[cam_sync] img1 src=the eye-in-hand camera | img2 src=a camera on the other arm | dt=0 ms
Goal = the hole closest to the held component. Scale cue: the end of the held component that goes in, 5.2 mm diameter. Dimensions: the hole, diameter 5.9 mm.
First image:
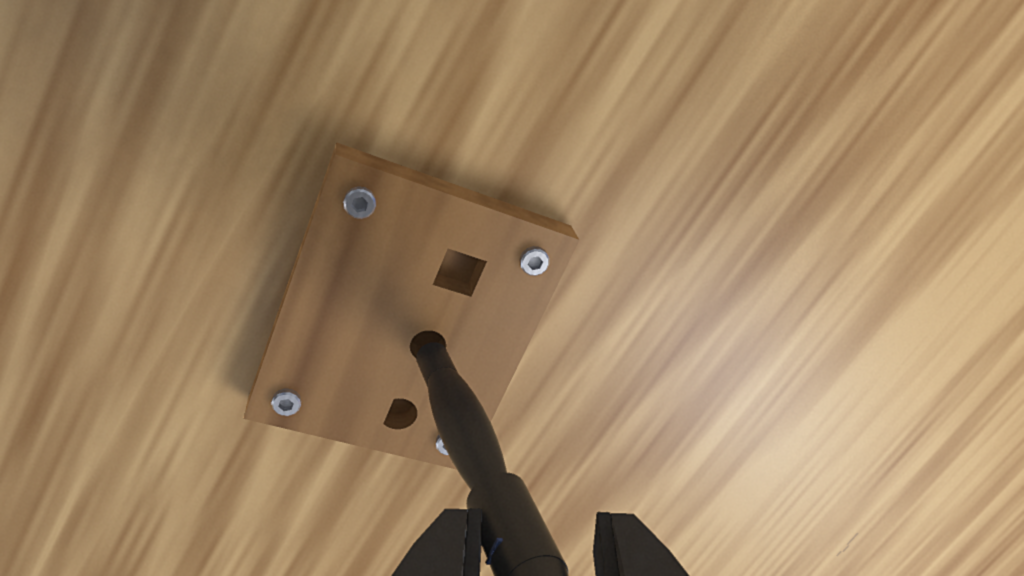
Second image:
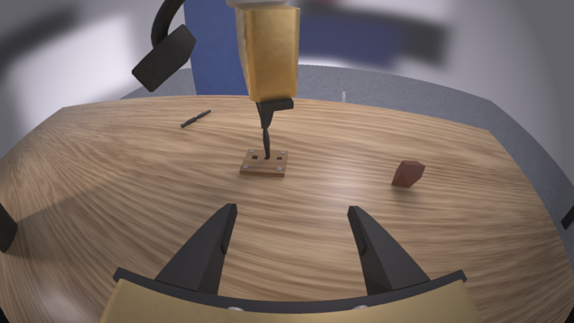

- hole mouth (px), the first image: (428, 346)
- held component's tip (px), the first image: (431, 355)
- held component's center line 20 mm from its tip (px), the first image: (464, 428)
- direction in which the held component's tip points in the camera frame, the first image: [-0.32, -0.45, 0.83]
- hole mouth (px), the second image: (266, 158)
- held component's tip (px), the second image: (268, 157)
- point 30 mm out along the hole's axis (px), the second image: (264, 134)
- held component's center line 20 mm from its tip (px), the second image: (266, 140)
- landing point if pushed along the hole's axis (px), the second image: (268, 157)
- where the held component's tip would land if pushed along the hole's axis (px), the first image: (431, 353)
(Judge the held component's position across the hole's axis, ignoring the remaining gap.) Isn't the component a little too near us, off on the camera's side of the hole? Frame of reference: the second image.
No
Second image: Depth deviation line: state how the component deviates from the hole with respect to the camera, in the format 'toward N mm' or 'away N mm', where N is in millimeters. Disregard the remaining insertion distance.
away 1 mm
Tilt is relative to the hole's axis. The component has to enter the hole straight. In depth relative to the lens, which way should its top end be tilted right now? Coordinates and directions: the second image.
Toward the lens
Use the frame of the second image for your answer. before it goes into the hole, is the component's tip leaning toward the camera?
yes
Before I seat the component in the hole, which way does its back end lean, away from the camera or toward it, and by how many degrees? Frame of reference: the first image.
Away from the camera, by 2 degrees.
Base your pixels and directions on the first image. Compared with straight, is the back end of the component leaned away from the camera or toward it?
Away from the camera
